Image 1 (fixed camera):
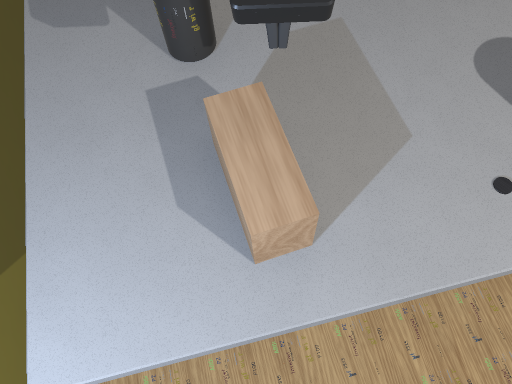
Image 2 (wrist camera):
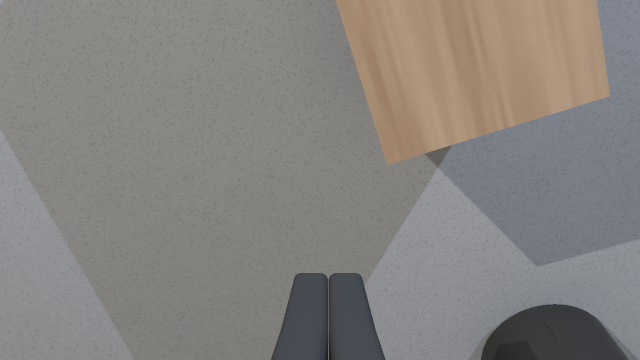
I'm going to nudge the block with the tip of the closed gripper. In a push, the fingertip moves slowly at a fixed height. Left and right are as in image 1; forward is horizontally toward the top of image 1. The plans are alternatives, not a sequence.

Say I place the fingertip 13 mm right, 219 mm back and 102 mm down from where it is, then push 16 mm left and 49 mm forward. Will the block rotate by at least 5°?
No

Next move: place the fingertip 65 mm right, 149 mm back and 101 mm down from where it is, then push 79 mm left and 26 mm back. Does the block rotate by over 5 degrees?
Yes

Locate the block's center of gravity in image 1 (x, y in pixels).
(258, 173)

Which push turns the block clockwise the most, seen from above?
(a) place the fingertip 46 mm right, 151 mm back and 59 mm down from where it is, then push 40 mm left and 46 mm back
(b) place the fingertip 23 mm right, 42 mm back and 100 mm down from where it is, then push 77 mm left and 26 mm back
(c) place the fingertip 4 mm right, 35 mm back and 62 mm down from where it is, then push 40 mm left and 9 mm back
(a)

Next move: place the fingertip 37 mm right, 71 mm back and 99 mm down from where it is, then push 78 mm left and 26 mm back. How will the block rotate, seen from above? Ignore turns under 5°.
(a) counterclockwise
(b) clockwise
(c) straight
a

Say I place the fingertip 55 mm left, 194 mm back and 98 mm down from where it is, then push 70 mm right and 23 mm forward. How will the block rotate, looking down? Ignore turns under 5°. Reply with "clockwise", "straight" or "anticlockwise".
anticlockwise
